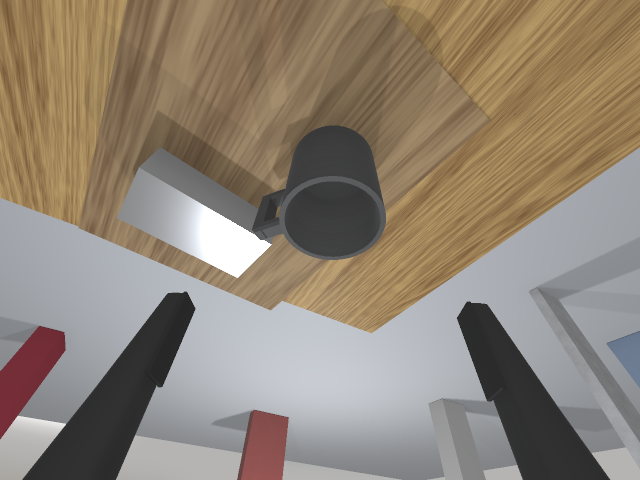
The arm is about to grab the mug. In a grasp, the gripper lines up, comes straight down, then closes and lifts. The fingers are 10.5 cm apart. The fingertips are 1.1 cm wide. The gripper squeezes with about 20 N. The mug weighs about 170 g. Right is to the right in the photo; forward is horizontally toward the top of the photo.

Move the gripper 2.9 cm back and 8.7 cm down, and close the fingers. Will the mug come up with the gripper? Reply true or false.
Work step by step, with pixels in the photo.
Open fingertips: (251, 221) and (404, 225)
Their height above the table: 7.3 cm
Way in: clear.
The fingers overlap it by 0.5 cm from their tips.
Width at the pads: 6.9 cm
Once gripped, the pads press on it head-on.
Weight: about 170 g
Center of mass: (325, 189), 1.1 cm horizontally from the middle of where it's gripped
The pads can hold that.
Answer: true

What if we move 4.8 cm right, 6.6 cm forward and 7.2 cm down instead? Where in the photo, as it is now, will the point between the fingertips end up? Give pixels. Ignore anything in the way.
(446, 70)

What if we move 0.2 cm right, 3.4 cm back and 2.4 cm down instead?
(328, 304)

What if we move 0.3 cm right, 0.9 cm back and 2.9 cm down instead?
(331, 265)

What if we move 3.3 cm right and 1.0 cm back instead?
(404, 321)

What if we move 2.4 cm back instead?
(324, 336)

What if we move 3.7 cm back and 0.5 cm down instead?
(324, 340)

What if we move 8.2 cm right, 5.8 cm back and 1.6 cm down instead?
(469, 346)
